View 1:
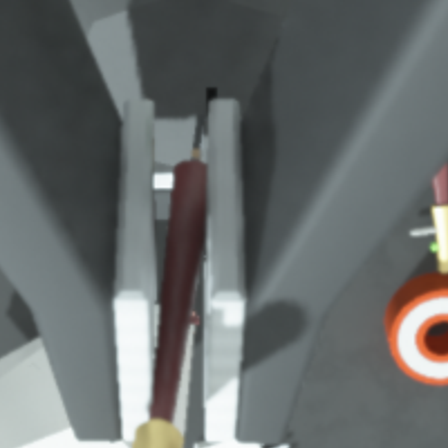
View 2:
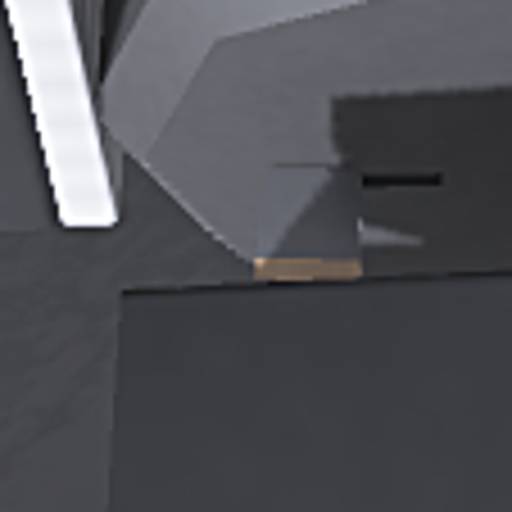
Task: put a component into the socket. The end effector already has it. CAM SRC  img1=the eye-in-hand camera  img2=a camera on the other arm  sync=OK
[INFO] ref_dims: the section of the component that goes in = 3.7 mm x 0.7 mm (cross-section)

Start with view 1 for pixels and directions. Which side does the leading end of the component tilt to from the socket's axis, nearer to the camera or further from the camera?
Nearer
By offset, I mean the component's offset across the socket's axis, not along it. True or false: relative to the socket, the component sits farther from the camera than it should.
True
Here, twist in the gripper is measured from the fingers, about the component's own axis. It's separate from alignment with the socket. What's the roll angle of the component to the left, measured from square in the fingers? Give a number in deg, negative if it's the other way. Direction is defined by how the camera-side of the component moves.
0
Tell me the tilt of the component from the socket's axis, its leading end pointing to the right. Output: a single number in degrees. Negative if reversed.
6
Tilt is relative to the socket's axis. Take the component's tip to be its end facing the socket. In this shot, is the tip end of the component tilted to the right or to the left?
It's tilted to the right.
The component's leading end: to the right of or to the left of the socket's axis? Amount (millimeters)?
Left, 1.0 mm
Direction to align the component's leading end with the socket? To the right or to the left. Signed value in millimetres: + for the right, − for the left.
1.0
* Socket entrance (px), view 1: (211, 103)
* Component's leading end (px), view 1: (200, 127)
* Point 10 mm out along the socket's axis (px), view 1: (212, 190)
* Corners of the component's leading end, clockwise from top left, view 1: (197, 115), (204, 115), (203, 139), (197, 138)
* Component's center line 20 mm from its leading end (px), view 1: (175, 315)
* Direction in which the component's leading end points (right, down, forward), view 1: [0.13, -0.82, 0.56]
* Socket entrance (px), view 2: (389, 180)
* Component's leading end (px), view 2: (314, 173)
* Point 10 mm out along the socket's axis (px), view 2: (390, 428)
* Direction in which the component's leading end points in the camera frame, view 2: [0.04, -0.73, 0.69]
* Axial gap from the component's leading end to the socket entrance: 0.2 mm
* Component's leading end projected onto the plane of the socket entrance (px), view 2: (314, 167)
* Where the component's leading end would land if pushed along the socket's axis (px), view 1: (200, 125)
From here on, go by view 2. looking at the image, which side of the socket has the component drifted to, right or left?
left
